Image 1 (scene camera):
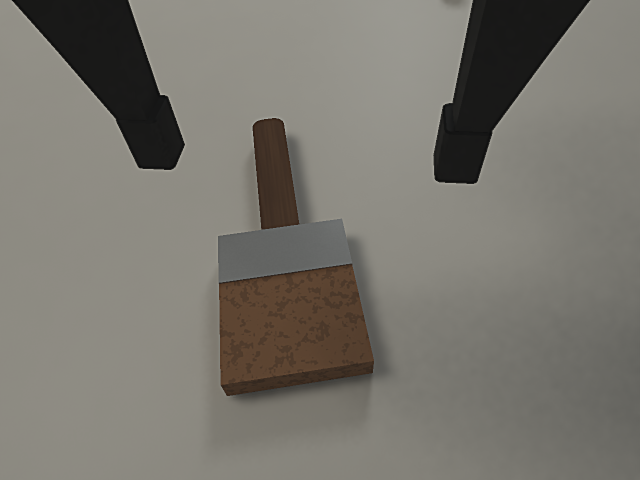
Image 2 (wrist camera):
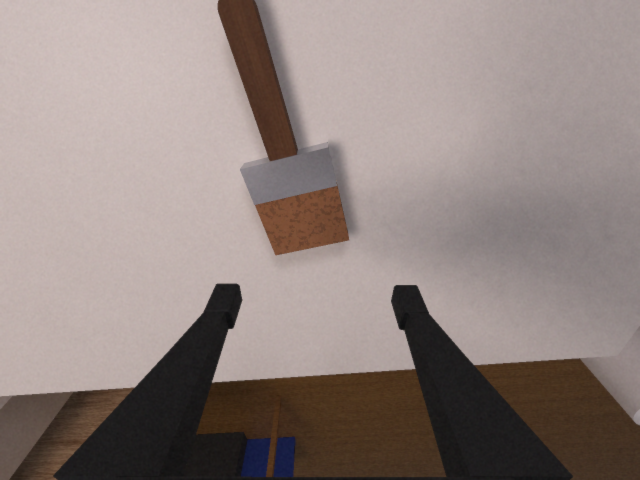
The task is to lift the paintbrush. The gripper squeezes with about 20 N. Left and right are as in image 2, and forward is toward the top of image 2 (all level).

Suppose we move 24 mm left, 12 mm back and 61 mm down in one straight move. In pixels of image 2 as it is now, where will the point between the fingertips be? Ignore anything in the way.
(281, 243)

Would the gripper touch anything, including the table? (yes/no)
no

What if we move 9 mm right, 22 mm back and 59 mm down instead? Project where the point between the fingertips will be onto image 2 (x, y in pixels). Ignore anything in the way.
(330, 256)

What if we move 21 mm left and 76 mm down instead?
(288, 216)

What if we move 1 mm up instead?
(316, 295)

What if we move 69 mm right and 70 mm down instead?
(419, 221)

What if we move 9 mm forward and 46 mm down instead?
(317, 227)

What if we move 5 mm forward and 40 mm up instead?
(316, 364)

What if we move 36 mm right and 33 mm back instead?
(384, 338)

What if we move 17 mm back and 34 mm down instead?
(317, 274)
